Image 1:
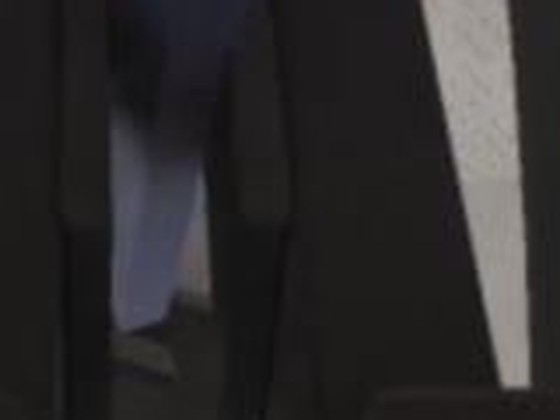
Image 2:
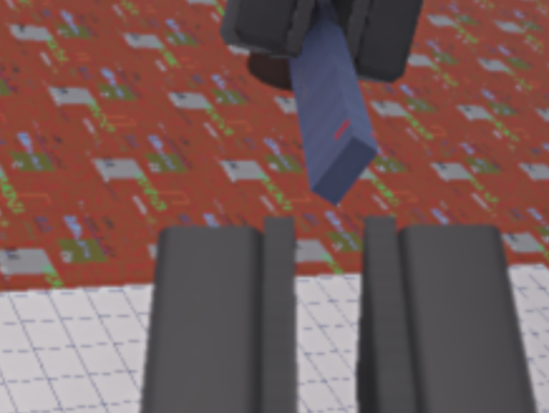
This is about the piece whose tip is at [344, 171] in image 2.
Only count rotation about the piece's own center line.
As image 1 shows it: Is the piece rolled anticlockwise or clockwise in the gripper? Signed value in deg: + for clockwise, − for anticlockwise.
-18

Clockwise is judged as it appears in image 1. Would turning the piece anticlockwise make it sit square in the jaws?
no
